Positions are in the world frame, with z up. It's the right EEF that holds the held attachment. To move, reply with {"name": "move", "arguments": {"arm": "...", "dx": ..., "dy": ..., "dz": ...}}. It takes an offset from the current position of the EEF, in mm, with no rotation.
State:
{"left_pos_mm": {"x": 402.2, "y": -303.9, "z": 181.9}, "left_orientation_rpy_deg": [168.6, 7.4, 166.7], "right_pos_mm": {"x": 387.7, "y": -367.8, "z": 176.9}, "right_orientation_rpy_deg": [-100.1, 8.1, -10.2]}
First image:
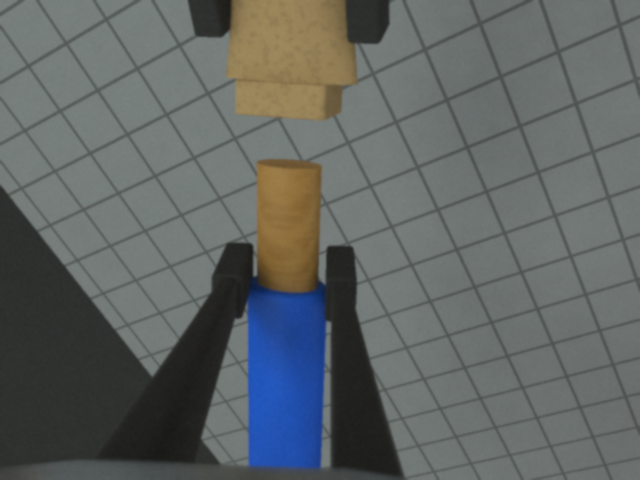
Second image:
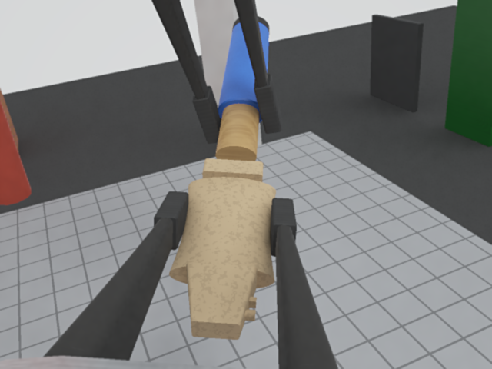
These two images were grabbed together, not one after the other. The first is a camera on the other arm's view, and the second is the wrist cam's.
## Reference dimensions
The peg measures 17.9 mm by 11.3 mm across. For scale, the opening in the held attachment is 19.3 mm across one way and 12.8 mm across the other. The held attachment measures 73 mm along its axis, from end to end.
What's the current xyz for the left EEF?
{"x": 402.2, "y": -303.9, "z": 181.9}
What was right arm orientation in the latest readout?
[-100.1, 8.1, -10.2]
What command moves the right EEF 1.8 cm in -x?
{"name": "move", "arguments": {"arm": "right", "dx": -18.0, "dy": 0.0, "dz": 0.0}}
